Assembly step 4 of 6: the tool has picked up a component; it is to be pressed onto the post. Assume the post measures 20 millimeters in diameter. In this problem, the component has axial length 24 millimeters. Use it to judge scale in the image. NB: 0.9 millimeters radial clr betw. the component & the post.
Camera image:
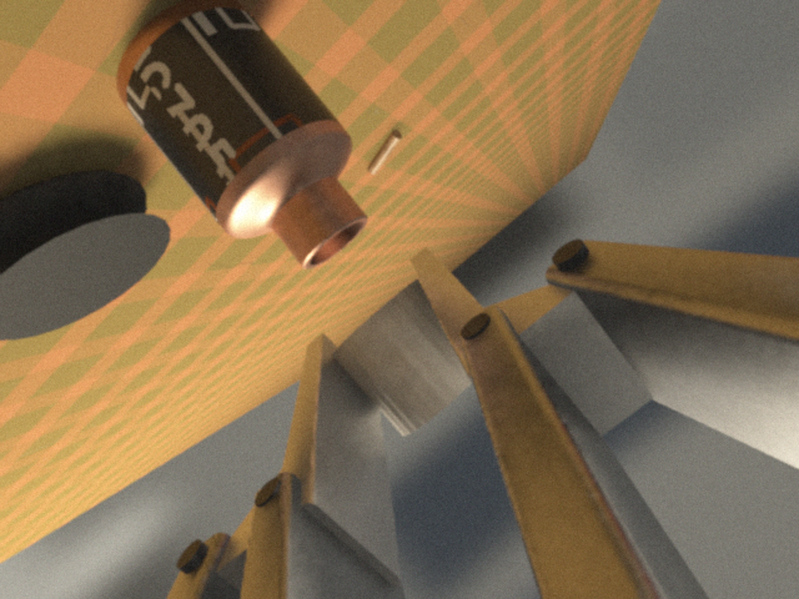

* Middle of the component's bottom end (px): (377, 316)
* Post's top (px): (336, 243)
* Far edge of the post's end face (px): (341, 250)
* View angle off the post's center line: 78 degrees
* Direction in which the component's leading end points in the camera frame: [-0.66, -0.75, 0.04]
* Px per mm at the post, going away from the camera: 0.9
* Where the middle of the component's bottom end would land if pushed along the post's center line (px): (322, 248)
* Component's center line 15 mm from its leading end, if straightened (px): (417, 366)
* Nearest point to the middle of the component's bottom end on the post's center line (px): (389, 308)
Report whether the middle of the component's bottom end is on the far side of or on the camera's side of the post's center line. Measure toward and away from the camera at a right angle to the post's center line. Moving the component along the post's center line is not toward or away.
Camera's side
